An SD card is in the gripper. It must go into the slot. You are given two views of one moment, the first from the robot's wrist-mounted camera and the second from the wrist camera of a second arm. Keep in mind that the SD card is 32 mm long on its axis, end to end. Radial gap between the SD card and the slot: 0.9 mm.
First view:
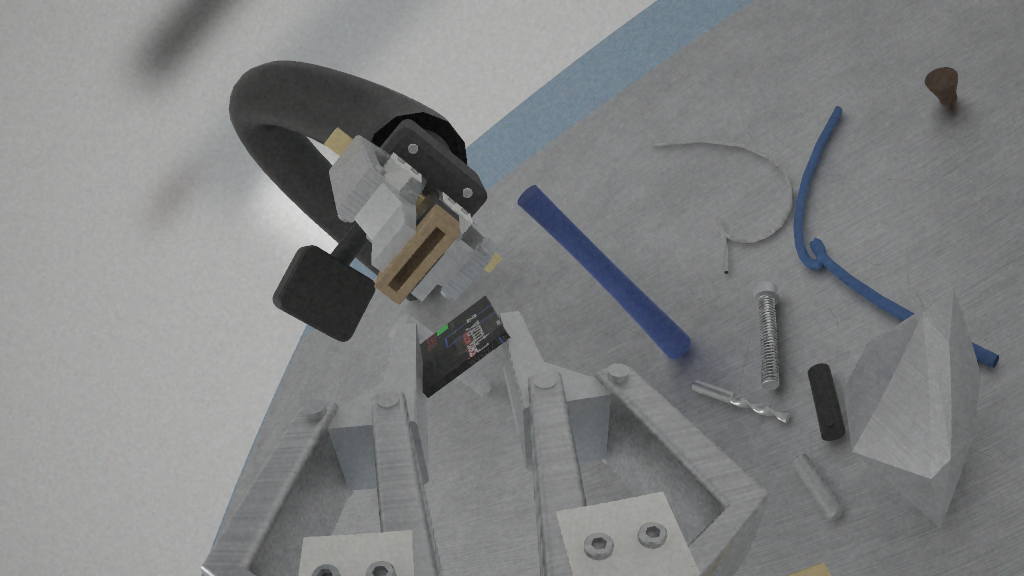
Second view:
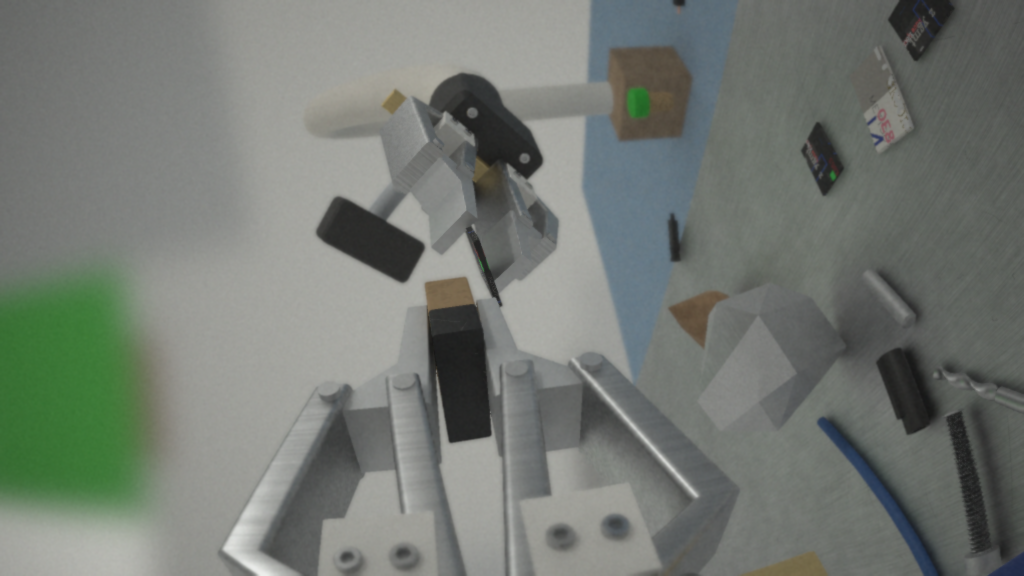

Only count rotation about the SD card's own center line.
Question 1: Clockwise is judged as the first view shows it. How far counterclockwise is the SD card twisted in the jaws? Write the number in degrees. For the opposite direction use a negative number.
30
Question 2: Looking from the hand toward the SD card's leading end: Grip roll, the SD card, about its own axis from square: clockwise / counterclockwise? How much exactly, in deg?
30 degrees counterclockwise
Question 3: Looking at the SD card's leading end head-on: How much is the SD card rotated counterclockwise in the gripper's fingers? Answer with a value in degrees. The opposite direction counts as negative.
-30
